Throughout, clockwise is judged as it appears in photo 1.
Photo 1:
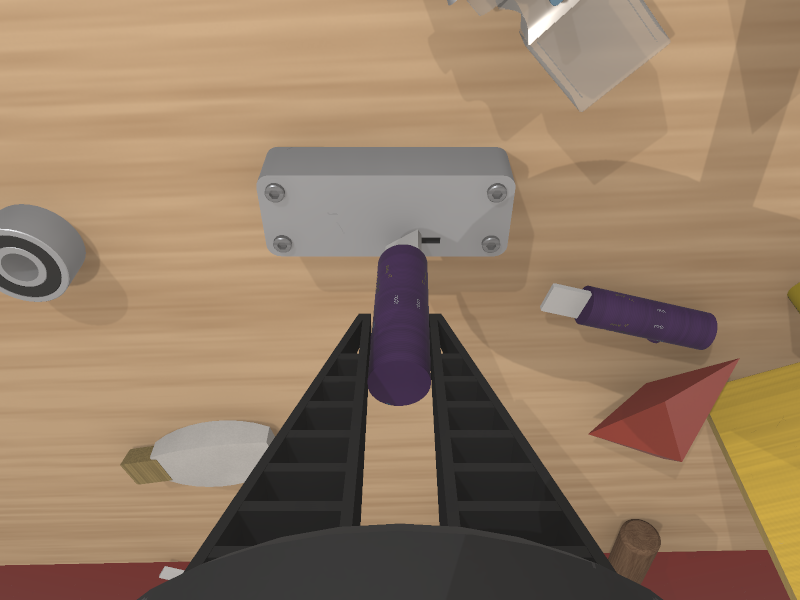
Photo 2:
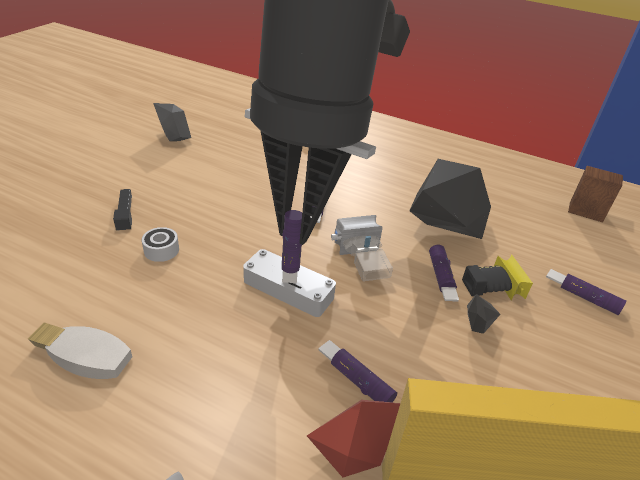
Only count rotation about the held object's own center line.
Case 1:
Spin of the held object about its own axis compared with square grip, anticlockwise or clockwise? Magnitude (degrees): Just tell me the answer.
32° anticlockwise

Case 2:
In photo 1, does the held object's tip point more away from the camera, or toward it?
away

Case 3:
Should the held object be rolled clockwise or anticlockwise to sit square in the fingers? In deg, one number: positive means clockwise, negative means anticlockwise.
32
